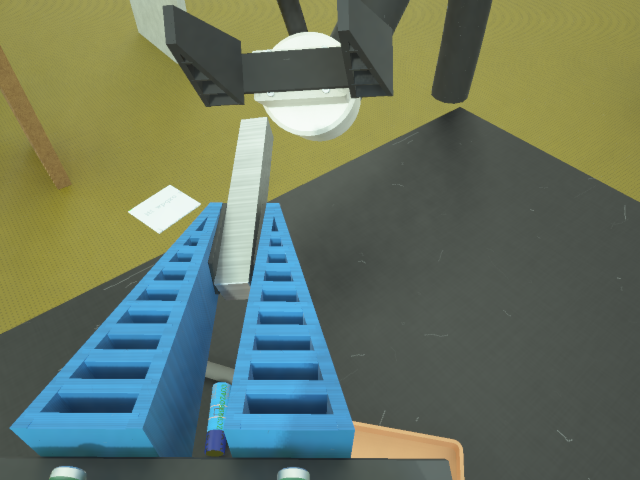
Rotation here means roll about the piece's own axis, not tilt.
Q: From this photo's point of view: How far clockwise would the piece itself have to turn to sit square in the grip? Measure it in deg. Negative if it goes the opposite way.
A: 9

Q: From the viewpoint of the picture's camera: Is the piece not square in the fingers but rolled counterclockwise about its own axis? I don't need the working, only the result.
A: Yes
